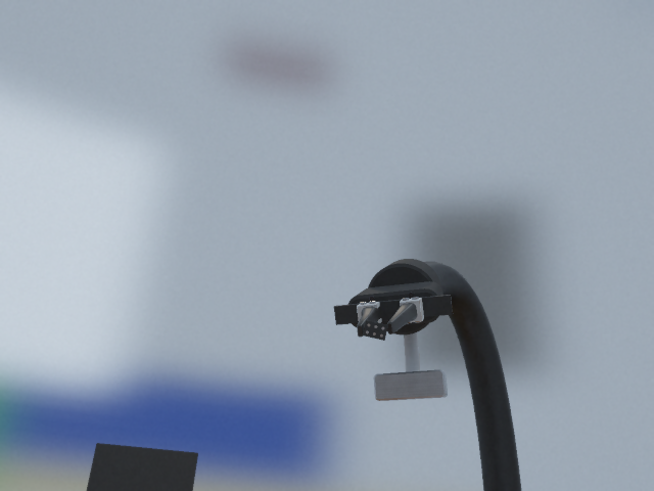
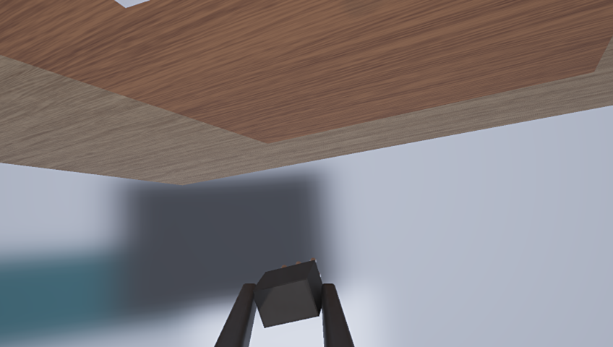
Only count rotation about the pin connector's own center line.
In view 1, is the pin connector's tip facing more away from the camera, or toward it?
Toward
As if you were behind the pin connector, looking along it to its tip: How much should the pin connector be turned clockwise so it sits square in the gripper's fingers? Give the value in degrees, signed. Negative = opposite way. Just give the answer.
18
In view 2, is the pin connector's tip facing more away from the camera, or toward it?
Away
